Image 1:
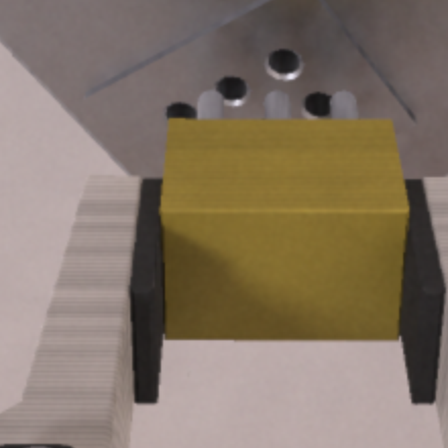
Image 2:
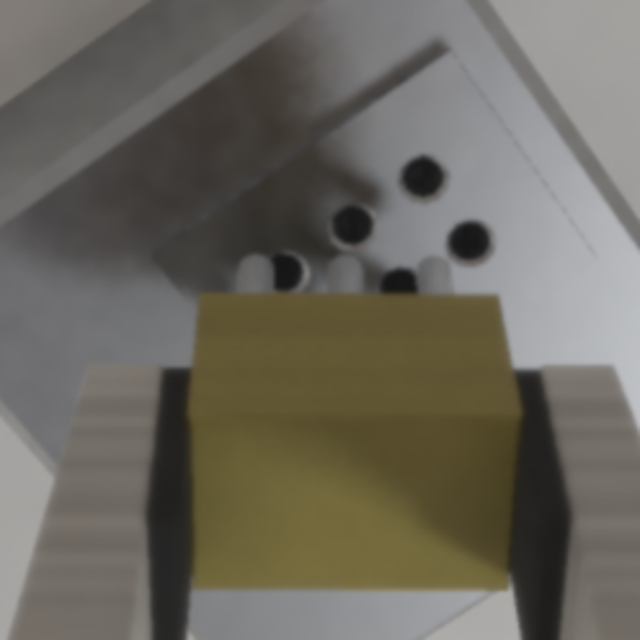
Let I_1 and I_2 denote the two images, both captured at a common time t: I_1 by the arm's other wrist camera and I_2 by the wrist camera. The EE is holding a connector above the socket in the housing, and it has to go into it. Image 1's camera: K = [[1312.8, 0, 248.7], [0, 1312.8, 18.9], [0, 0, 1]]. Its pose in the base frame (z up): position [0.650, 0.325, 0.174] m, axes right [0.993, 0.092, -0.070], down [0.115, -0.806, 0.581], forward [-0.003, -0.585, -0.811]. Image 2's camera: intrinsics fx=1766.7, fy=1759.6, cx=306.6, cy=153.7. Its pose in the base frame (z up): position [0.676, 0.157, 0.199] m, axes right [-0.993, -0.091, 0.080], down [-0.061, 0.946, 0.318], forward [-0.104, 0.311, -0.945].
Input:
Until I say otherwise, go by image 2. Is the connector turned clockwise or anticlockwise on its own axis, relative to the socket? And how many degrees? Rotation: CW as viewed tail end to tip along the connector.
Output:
clockwise, 35 deg

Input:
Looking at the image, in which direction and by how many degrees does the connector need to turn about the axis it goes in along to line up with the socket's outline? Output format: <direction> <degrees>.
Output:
counterclockwise 35

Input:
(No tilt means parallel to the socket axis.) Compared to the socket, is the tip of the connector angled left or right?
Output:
Right.

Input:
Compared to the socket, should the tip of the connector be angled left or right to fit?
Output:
Left.

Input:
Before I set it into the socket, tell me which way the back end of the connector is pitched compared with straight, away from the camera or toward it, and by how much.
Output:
Away from the camera by 7°

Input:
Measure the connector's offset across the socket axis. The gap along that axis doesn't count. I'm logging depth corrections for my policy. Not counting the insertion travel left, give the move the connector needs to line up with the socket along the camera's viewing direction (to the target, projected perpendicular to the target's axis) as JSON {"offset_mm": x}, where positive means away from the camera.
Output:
{"offset_mm": -1.2}
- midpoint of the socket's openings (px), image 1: (249, 112)
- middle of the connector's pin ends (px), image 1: (276, 129)
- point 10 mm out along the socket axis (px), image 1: (243, 164)
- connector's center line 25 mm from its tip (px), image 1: (282, 255)
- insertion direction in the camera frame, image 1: [0.07, -0.58, 0.81]
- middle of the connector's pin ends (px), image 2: (344, 307)
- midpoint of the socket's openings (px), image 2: (377, 259)
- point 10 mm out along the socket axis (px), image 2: (390, 301)
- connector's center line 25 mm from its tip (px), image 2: (351, 476)
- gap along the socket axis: 5.9 mm
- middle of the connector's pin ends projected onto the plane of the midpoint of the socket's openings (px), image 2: (337, 282)
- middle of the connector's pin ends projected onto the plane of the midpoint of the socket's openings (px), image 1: (279, 99)

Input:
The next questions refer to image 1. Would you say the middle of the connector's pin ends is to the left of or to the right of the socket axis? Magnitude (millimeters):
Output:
right, 3.6 mm

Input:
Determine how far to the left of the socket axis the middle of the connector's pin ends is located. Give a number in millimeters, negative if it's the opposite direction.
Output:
-3.6

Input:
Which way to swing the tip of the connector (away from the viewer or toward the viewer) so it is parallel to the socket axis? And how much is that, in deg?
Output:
toward, 9 deg
